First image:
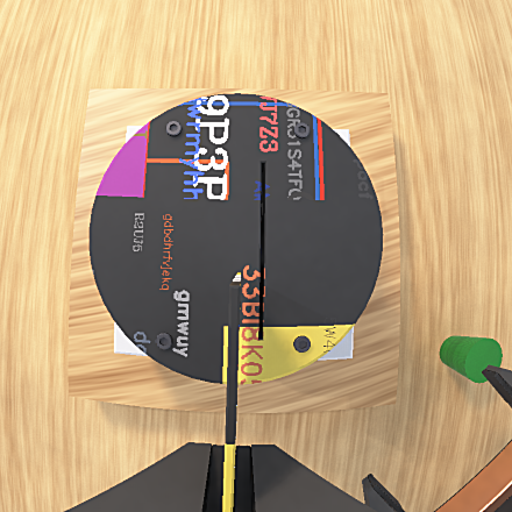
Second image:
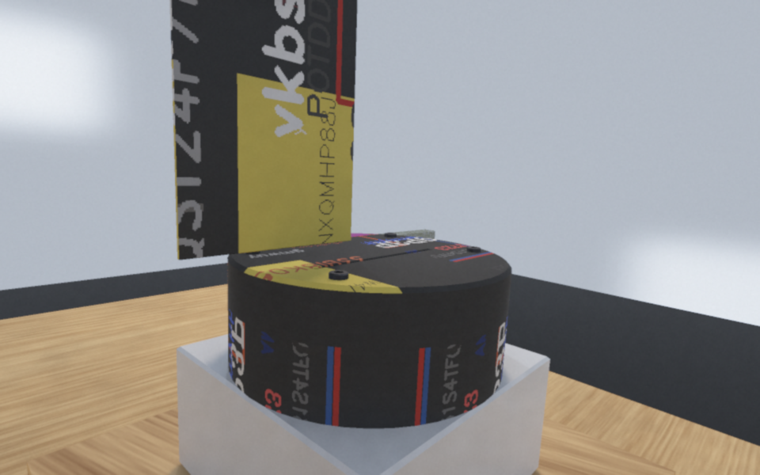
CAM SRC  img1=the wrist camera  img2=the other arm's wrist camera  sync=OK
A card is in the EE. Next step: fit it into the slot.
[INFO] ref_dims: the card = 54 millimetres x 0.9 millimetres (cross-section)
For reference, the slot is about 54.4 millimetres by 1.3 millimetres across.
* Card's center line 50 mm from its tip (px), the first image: x=233, y=427
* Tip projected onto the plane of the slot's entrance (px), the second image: x=278, y=267
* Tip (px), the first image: x=236, y=364
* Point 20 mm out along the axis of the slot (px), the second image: x=382, y=195
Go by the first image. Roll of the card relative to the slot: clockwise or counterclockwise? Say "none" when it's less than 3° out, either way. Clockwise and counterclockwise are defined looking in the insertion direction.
none
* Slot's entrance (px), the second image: x=379, y=257
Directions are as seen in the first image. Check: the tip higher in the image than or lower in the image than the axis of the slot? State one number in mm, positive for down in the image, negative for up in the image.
33.7
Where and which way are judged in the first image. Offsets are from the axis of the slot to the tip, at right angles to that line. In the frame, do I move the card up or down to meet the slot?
up
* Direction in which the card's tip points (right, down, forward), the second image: [-0.04, 0.99, 0.14]
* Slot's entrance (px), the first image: x=262, y=250
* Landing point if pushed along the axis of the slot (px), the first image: x=236, y=360
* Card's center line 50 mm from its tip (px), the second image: x=279, y=58
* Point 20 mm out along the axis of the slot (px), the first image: x=267, y=246
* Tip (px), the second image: x=278, y=248
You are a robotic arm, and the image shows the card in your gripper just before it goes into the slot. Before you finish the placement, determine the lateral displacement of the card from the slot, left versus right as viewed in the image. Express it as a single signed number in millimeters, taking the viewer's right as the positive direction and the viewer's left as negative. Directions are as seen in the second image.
-30.0 mm
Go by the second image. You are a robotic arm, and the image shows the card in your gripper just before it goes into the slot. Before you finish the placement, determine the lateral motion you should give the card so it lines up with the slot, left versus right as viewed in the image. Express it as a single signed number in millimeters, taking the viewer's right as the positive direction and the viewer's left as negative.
+30.0 mm
